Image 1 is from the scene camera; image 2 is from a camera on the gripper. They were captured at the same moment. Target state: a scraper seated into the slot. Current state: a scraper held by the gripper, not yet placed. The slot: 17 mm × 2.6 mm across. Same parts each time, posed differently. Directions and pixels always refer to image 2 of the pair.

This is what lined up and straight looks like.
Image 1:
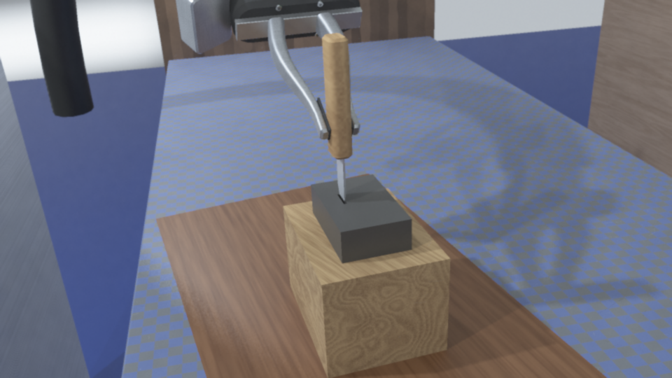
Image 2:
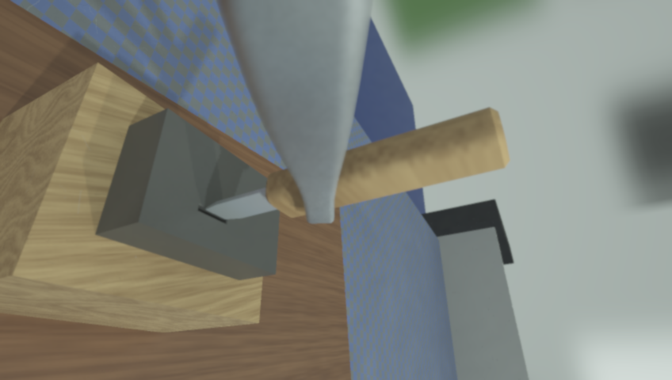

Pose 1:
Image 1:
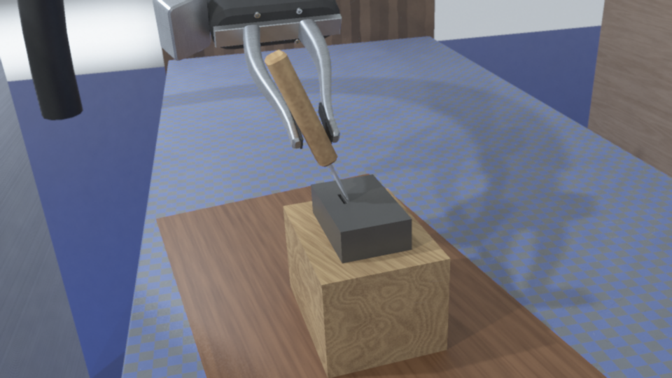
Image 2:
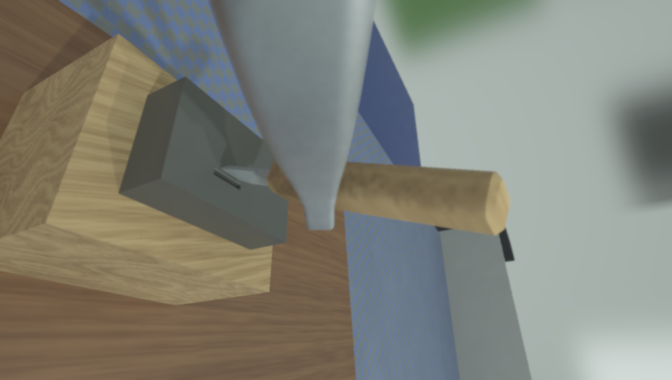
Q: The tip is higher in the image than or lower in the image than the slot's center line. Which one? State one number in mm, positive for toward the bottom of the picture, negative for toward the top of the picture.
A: -2
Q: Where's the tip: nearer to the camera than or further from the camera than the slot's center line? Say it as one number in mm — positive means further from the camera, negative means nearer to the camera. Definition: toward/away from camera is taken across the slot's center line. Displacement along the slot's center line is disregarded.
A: 2
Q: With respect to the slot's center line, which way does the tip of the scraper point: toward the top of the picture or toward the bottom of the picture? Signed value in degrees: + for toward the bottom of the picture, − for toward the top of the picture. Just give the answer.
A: -15
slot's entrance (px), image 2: [228, 179]
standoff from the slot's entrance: 1 mm

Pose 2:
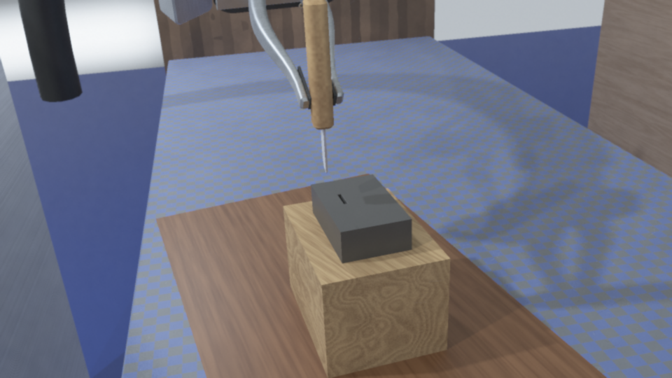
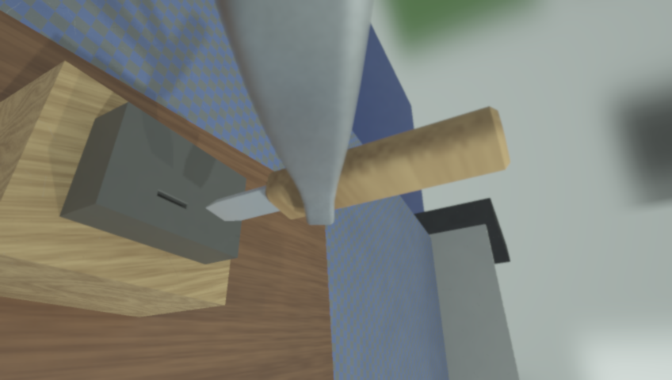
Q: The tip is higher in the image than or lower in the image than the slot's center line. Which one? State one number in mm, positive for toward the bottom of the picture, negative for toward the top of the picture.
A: 12
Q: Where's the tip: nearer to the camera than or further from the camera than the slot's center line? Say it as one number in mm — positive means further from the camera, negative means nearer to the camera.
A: -5
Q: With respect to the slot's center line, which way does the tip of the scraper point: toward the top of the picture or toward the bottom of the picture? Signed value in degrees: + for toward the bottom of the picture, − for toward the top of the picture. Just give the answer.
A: 0
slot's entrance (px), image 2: [173, 199]
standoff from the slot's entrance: 27 mm
